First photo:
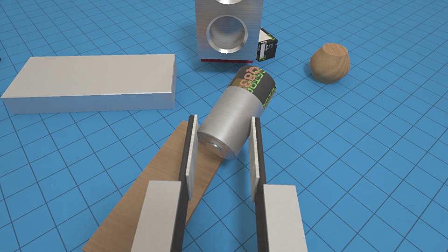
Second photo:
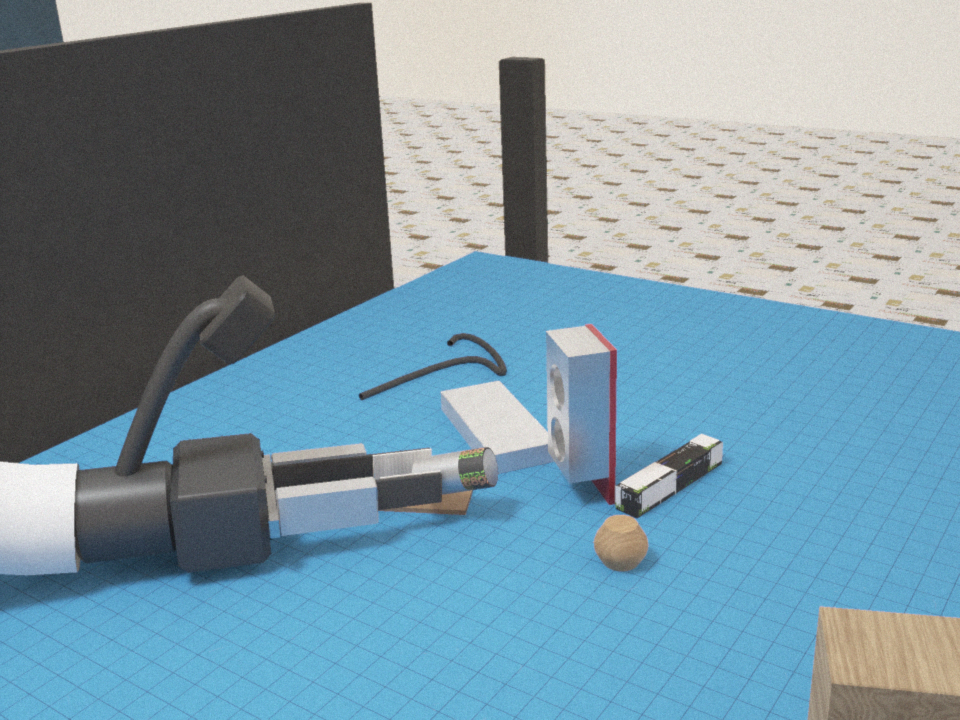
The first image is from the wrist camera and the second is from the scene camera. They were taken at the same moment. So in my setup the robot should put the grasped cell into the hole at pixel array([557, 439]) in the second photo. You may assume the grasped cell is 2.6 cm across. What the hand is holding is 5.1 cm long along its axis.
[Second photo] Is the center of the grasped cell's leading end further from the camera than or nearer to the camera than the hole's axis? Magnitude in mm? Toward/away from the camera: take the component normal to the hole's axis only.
nearer, 16.1 mm
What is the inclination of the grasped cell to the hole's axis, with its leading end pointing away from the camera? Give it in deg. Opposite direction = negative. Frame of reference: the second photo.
-33
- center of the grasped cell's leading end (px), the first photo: (257, 80)
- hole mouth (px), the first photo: (227, 35)
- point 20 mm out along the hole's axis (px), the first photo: (226, 49)
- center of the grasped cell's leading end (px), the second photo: (490, 466)
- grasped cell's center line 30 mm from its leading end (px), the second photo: (448, 473)
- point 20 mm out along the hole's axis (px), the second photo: (528, 443)
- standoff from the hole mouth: 51.1 mm
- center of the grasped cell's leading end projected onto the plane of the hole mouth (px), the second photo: (567, 454)
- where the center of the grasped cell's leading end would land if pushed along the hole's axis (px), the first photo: (253, 38)
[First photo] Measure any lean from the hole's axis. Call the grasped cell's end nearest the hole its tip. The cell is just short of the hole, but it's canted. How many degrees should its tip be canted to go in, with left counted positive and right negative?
+30°
